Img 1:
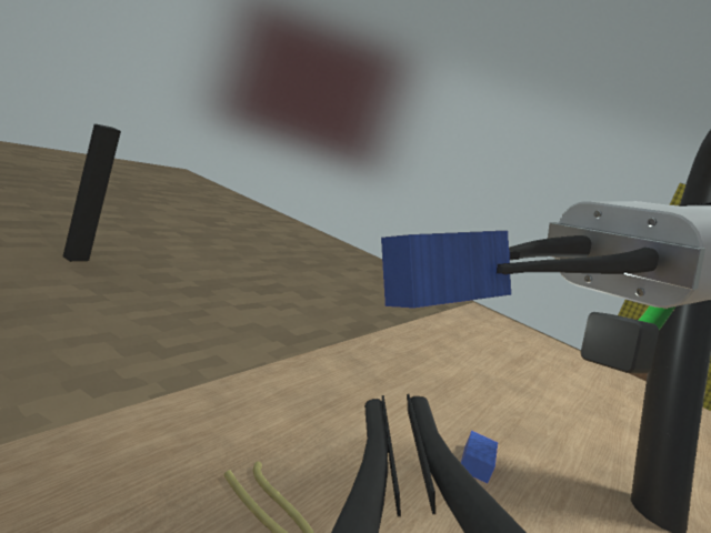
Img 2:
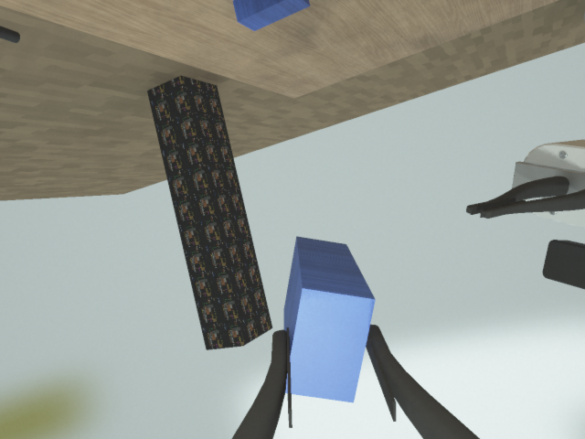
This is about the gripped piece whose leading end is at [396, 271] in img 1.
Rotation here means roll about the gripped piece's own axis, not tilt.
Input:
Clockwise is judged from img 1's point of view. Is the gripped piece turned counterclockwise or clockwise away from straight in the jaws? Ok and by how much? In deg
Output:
Counterclockwise, 13 deg

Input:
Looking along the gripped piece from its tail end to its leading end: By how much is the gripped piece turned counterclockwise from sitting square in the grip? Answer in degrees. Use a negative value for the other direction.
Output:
-13

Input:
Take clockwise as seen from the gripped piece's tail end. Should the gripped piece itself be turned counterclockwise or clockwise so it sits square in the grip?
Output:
Counterclockwise

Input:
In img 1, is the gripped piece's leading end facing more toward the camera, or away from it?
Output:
Toward

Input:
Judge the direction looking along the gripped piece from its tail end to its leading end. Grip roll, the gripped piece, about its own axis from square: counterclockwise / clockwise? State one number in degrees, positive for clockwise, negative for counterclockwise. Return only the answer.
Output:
13

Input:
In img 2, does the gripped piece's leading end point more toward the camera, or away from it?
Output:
Away
